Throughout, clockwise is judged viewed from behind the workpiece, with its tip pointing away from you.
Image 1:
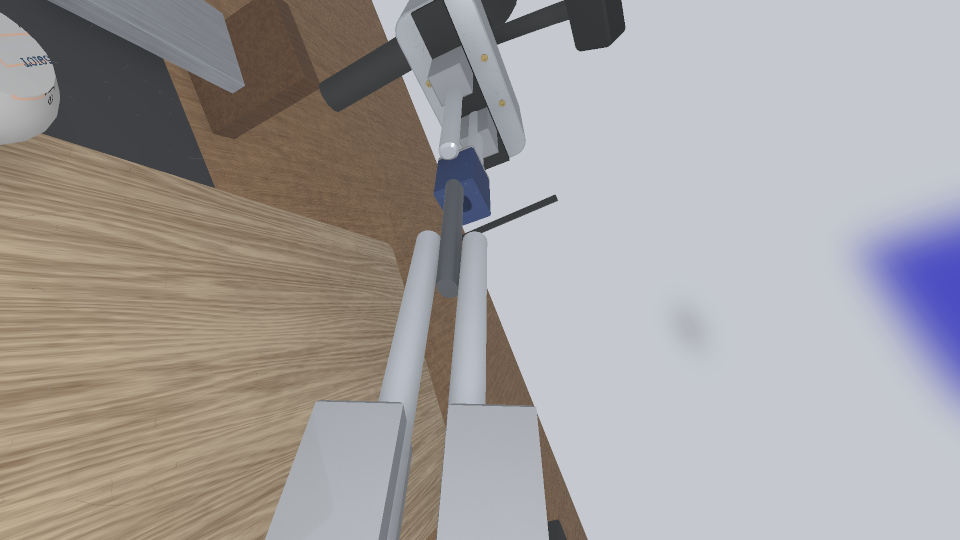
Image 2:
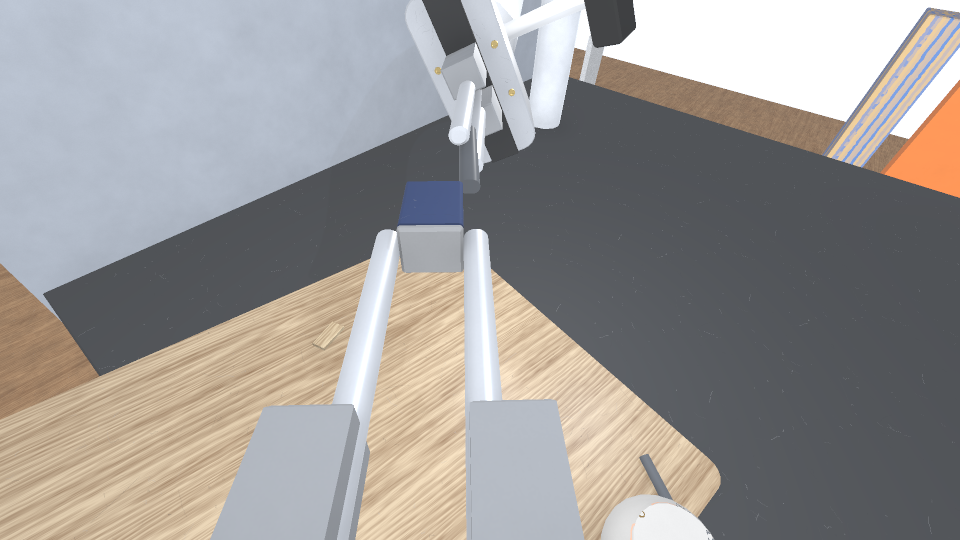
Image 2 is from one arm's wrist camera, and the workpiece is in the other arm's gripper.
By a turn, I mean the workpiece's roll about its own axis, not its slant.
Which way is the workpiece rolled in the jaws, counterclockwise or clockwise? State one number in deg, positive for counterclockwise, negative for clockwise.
24
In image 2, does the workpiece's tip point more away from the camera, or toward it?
Toward
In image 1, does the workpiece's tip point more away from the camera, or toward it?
Away
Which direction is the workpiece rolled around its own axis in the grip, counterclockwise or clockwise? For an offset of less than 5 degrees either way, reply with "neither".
Counterclockwise
